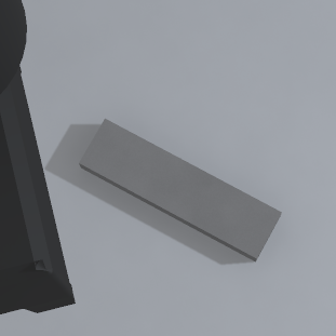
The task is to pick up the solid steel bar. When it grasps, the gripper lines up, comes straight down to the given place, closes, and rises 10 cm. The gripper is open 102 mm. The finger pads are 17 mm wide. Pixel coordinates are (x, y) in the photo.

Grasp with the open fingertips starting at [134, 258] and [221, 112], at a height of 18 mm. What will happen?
The fingers miss it, and close on air.
